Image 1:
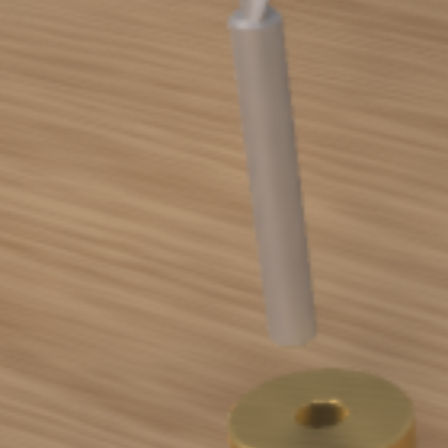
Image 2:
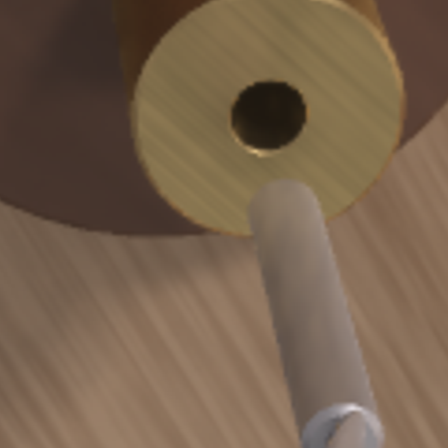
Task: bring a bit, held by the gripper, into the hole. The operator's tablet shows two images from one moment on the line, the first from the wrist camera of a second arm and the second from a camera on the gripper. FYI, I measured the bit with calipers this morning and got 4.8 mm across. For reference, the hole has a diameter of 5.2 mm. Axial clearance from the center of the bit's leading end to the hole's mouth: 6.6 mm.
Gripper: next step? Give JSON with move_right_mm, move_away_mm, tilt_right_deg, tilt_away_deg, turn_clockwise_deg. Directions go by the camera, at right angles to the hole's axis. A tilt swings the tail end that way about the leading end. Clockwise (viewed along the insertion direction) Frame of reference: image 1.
{"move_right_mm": 1.8, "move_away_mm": -3.4, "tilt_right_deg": 0, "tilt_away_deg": 0, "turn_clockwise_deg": 0}
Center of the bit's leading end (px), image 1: (293, 338)
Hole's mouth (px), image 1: (320, 413)
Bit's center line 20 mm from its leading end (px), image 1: (270, 142)
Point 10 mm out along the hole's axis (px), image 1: (309, 321)
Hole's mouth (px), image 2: (268, 117)
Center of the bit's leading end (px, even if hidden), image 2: (282, 208)
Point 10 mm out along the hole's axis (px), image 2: (284, 178)
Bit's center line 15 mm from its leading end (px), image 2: (308, 310)
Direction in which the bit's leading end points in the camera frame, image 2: [0.00, -0.51, 0.86]
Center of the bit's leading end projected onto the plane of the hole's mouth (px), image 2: (272, 168)
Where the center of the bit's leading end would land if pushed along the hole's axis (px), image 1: (300, 398)
